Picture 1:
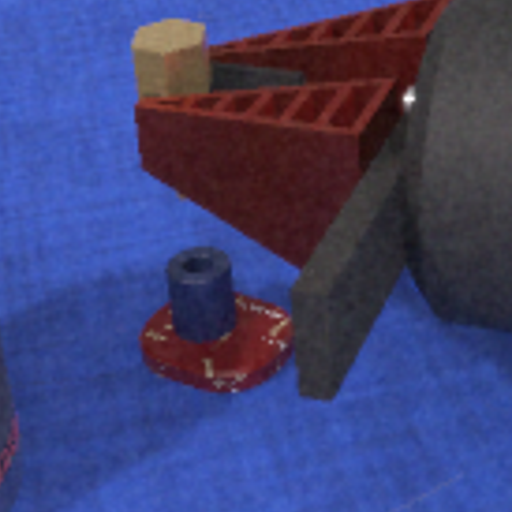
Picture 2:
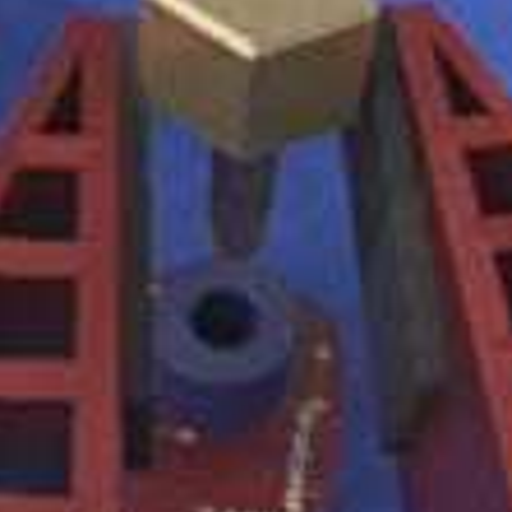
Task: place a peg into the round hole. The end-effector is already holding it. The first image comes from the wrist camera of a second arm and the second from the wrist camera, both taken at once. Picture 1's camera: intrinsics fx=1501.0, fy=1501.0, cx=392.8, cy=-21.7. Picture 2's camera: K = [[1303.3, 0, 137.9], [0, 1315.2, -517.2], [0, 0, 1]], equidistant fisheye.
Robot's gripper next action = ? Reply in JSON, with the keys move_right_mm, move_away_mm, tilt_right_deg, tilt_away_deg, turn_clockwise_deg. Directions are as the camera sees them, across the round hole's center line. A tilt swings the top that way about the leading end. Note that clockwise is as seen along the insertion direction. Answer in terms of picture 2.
{"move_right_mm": 0.1, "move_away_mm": 0.2, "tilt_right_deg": 0, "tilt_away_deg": 0, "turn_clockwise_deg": 0}
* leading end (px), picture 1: (189, 194)
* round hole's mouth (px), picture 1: (197, 263)
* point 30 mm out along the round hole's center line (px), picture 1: (181, 137)
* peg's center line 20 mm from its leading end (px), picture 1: (178, 107)
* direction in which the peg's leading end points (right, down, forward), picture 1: [0.06, 0.92, 0.40]
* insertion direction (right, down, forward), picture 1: [0.06, 0.92, 0.40]
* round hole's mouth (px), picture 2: (226, 317)
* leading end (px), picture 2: (235, 235)
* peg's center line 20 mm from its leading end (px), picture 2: (251, 100)
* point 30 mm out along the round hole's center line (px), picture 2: (246, 150)
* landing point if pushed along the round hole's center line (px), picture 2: (225, 319)
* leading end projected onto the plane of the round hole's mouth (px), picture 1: (198, 264)
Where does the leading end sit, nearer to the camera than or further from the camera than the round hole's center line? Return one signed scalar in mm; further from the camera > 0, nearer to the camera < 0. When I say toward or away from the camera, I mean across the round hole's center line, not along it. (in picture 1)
-0.2
